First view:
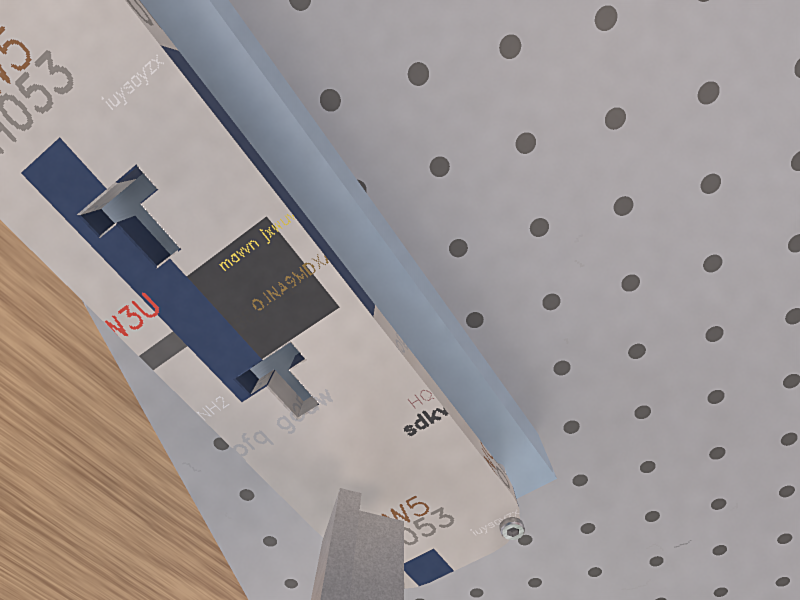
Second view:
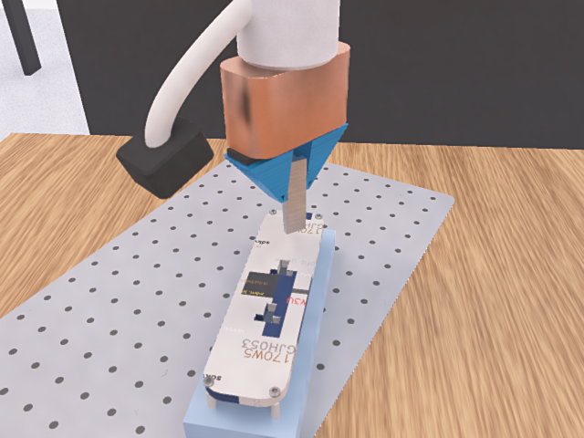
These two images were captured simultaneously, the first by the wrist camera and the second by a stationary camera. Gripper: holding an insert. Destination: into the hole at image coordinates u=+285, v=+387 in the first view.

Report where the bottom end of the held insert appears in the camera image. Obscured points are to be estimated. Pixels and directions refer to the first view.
(365, 523)
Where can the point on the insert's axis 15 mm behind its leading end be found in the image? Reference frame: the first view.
(359, 584)
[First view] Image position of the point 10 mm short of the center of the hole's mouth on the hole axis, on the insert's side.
(274, 412)
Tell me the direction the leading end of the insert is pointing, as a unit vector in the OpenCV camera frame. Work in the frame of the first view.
[0.01, -0.37, 0.93]
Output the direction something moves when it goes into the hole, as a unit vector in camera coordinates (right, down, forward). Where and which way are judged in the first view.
[0.01, -0.37, 0.93]
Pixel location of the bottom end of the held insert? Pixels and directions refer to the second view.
(291, 225)
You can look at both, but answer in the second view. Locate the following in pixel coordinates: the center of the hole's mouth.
(282, 267)
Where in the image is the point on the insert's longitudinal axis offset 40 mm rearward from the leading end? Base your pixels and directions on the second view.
(290, 181)
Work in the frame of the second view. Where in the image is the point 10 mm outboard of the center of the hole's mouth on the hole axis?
(282, 256)
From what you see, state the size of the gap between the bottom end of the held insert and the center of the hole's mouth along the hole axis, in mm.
13.2 mm
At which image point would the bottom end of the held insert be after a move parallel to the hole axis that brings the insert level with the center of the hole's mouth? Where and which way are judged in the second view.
(291, 239)
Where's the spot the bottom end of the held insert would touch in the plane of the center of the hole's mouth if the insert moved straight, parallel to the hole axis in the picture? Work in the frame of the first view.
(369, 480)
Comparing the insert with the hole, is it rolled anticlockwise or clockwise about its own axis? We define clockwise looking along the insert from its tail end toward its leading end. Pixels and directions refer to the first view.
Anticlockwise
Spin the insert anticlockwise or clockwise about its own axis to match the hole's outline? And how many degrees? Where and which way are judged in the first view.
Clockwise, 38 degrees
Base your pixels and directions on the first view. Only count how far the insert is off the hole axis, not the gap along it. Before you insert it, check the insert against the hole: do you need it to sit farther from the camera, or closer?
Closer
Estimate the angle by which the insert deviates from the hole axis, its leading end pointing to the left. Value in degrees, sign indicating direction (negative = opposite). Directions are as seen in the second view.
0
